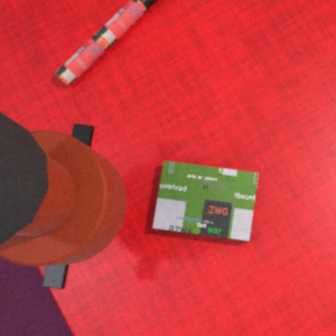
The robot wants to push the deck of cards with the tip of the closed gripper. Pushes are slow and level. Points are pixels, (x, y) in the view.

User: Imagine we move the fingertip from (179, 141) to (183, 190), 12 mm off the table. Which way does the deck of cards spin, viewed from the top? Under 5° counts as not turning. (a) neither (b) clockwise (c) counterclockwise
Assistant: c
